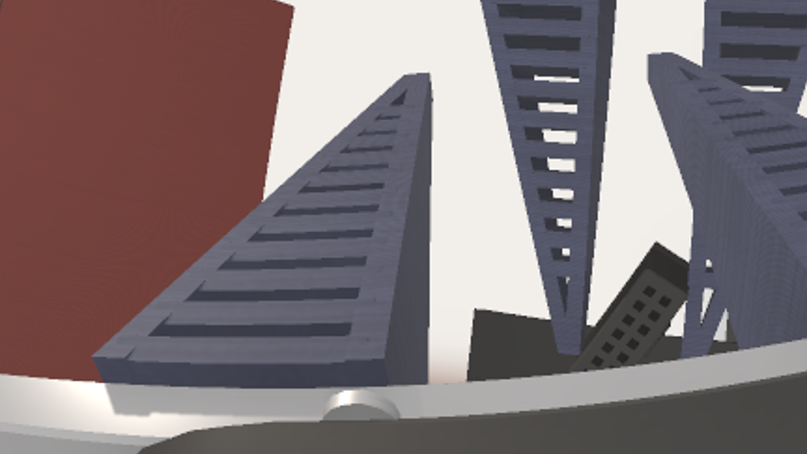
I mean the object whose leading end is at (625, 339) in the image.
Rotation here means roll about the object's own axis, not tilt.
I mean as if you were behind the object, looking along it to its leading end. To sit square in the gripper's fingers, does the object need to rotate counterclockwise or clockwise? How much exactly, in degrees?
Clockwise, 30°
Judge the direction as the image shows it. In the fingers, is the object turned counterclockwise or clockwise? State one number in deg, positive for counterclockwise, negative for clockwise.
-30
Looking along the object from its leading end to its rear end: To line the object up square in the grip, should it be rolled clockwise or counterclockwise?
Counterclockwise
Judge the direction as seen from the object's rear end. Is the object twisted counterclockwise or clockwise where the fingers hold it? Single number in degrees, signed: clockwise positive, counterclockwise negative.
-30
